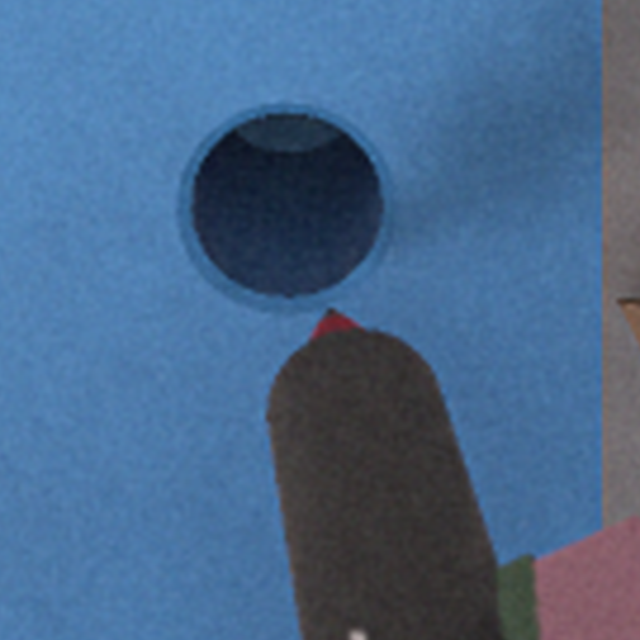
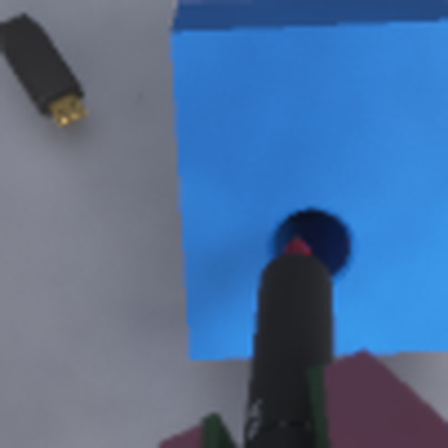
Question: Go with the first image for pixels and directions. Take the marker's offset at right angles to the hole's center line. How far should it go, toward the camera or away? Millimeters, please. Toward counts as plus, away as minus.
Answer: +5.5 mm
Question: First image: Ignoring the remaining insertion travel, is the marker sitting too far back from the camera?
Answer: Yes.
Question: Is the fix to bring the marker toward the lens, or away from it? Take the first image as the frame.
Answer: Toward the lens, 5.5 mm.
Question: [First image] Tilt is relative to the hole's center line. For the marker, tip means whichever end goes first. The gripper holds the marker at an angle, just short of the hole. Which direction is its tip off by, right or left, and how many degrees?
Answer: Left, 3 degrees
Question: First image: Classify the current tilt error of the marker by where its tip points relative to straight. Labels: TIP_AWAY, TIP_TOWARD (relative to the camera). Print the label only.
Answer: TIP_AWAY
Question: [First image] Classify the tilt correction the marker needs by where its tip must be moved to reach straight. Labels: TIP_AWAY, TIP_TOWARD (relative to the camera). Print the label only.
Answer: TIP_TOWARD
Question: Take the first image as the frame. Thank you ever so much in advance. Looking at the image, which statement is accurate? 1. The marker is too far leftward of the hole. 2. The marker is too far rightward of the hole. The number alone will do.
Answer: 2
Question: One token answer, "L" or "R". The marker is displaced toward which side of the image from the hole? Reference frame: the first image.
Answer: R
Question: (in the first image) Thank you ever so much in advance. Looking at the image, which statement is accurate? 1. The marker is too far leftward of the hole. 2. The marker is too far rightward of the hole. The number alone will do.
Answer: 2
